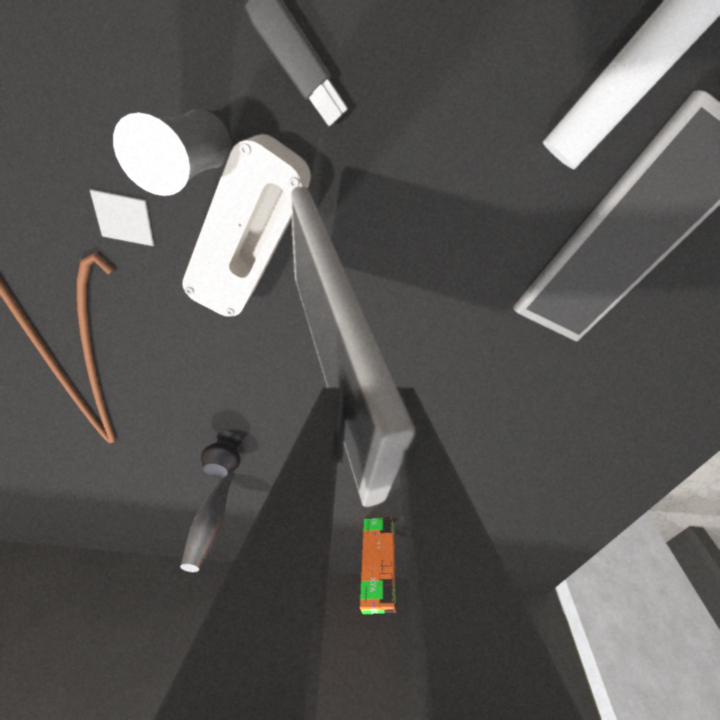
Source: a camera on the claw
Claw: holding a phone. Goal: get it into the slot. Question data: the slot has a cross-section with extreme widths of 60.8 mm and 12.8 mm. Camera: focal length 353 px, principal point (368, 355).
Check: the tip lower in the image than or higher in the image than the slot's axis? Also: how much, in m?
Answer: 0.000 m
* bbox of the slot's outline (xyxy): [225, 178, 289, 281]
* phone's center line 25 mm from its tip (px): (311, 267)
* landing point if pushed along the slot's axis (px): (303, 235)
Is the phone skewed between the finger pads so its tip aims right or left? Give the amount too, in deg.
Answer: 18° left
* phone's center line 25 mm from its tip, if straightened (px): (291, 257)
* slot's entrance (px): (255, 234)
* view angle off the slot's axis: 26°
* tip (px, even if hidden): (301, 239)
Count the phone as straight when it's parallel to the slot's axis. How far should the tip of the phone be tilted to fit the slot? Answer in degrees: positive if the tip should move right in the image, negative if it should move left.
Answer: +20°
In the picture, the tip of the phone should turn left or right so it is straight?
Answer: right
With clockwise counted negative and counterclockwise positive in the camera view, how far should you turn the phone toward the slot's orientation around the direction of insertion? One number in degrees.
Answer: -29°
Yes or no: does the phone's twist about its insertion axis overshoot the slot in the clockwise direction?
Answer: No
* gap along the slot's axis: 0.007 m
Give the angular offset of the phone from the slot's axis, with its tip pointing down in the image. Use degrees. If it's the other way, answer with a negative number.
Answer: -13
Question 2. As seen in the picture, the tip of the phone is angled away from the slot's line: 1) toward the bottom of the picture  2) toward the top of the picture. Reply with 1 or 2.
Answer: 2
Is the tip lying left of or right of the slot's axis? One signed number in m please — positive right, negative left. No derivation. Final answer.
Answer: 0.027
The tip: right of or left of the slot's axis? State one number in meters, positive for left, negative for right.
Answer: -0.027
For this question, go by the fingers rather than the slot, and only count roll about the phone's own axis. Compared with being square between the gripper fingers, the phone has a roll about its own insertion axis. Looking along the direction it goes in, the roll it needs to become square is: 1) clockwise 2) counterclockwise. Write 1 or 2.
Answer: 2
